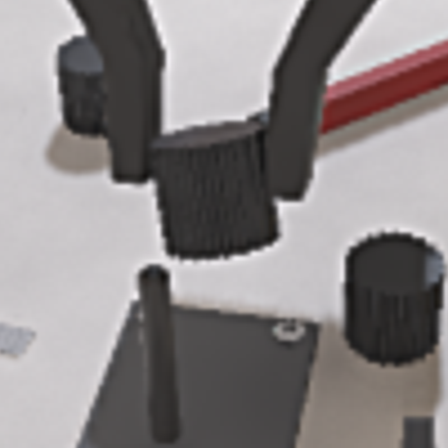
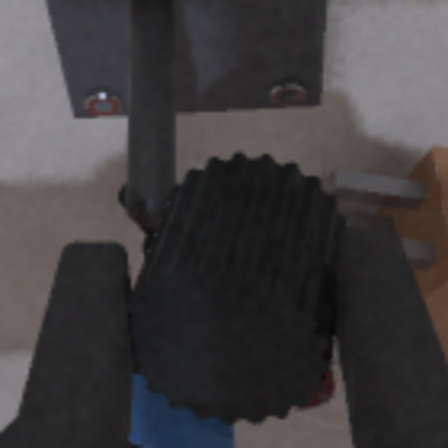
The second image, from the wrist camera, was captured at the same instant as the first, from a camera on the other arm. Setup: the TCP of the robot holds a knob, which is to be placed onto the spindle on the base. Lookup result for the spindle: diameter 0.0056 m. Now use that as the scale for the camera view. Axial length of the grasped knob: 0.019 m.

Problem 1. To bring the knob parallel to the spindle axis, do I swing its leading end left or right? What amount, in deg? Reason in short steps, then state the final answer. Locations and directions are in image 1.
Leading end at (223, 243)
10 mm back along its center line: (213, 184)
If it were straight, that would be at (221, 195)
The difference has a component of 6.1 px left
At about 6.18 px/mm, that's 6.1 / 6.18 = 1.0 mm
Its tail end leans asin(1.0 / 10) = 6° that way, so its leading end points right
Answer: Left, 6°

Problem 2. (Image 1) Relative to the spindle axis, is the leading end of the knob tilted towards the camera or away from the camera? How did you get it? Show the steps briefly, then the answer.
If it were straight, the knob would be seen about 50° from end-on
It's seen about 75° from end-on
Its tail end leans 75 - 50 = 25° away from the camera, so its leading end points towards the camera
Answer: Towards

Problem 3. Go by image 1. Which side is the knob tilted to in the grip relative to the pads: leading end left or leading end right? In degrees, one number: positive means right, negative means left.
12

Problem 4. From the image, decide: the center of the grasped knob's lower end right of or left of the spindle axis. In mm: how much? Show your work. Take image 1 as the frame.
Leading end at (223, 243), spindle at (153, 271)
Gap along the axis ≈ 4.3 mm
Pushed straight on, it lands at (224, 263)
Its miss has a component of 71.3 px right
Scale that way ≈ 6.03 px/mm
Offset = 71.3 / 6.03 = 11.8 mm
Answer: Right, 11.8 mm

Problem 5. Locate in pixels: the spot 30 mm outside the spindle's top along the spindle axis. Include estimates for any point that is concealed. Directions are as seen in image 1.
(141, 122)

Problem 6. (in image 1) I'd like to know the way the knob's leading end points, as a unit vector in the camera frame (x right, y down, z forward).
[0.15, 0.97, 0.18]

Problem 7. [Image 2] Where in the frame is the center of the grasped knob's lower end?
(256, 230)

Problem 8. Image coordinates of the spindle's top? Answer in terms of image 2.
(151, 219)

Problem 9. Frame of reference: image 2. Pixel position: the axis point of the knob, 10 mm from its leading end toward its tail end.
(239, 292)

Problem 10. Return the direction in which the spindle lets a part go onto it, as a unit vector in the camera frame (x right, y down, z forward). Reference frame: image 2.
[-0.07, -0.75, 0.65]

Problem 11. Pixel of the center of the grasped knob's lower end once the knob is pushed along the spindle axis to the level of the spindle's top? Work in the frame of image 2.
(253, 195)
